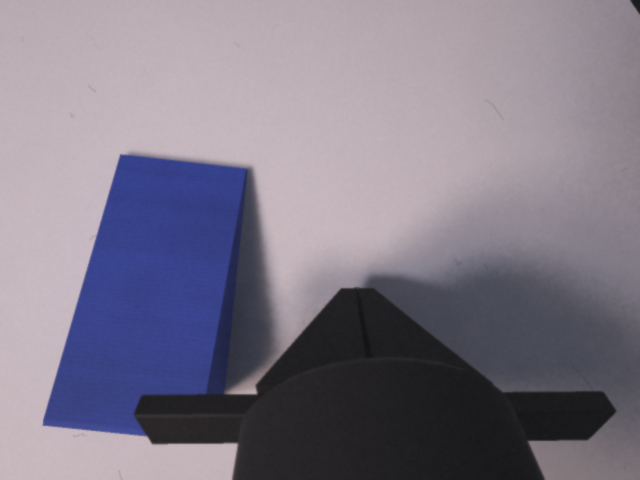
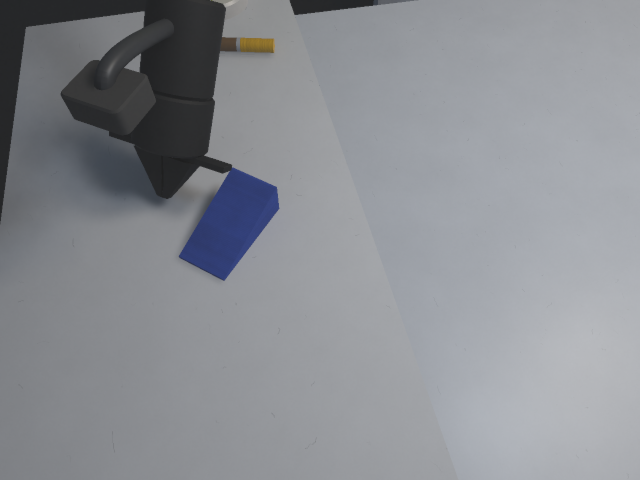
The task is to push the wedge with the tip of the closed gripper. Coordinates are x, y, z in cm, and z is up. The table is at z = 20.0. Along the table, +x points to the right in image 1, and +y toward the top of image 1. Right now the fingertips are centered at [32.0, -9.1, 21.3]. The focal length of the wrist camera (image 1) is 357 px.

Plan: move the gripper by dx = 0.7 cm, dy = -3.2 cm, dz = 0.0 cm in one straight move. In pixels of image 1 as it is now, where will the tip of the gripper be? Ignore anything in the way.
[373, 377]

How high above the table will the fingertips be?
1.3 cm

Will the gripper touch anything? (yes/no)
no

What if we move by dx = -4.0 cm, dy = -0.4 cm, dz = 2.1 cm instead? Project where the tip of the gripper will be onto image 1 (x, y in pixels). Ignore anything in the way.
[236, 317]
